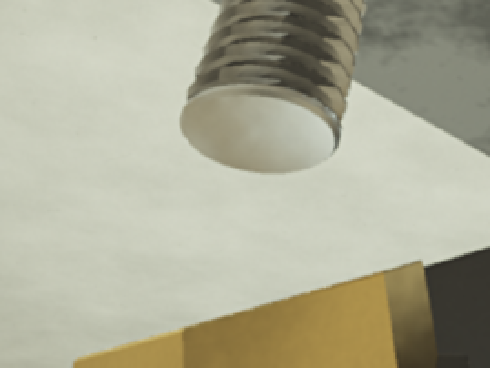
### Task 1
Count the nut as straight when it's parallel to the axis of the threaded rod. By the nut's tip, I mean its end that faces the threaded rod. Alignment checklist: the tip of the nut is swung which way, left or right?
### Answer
left
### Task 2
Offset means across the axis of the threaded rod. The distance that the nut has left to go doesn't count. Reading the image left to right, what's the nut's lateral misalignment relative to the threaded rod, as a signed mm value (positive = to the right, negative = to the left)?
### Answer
+6.5 mm
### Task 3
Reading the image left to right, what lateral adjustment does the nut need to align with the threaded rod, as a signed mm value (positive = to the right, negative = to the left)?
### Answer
-6.5 mm
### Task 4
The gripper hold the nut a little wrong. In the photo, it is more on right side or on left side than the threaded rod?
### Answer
Right side
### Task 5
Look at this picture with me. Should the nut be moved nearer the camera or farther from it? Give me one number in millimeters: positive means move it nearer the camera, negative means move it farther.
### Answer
+8.1 mm
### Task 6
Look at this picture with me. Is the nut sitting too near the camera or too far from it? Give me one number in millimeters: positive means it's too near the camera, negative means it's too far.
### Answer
-8.1 mm
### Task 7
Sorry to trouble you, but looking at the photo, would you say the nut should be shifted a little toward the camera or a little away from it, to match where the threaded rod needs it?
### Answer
toward
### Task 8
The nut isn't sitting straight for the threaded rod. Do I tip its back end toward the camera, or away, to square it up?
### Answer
Toward
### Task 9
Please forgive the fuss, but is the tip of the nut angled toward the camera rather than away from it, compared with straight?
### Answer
Yes
